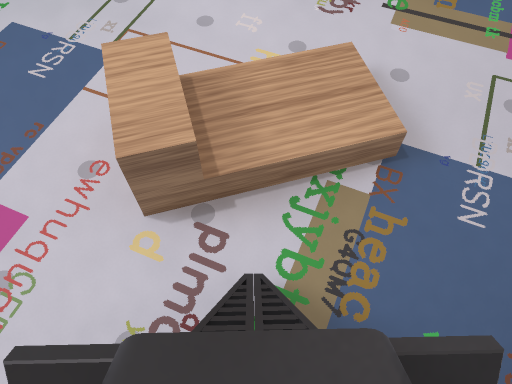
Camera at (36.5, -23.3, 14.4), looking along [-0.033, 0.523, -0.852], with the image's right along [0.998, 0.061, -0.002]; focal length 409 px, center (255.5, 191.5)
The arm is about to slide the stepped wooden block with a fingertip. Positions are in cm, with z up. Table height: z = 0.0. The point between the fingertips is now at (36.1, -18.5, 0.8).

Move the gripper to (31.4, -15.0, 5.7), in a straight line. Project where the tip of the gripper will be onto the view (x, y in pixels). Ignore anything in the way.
(102, 100)

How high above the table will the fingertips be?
5.7 cm

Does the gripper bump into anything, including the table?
No.
